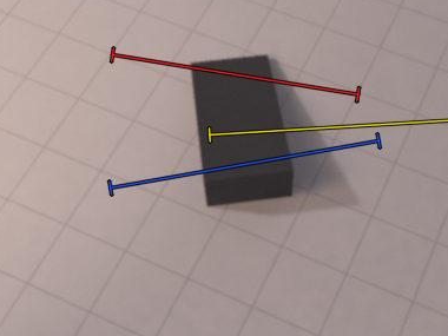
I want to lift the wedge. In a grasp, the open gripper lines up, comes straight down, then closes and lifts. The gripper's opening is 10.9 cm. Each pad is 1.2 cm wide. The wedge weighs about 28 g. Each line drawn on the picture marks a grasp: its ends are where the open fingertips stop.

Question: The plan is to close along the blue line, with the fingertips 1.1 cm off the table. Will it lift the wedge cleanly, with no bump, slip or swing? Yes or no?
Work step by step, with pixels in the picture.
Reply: Open fingertips: (110, 187) and (378, 140)
Way in: clear.
The fingers overlap it by 0.9 cm from their tips.
Width at the pads: 3.5 cm
Once gripped, the pads press on it head-on.
Weight: about 28 g
Center of mass: (241, 136), 1.6 cm horizontally from the middle of where it's gripped
The pads can hold that.
Answer: Yes
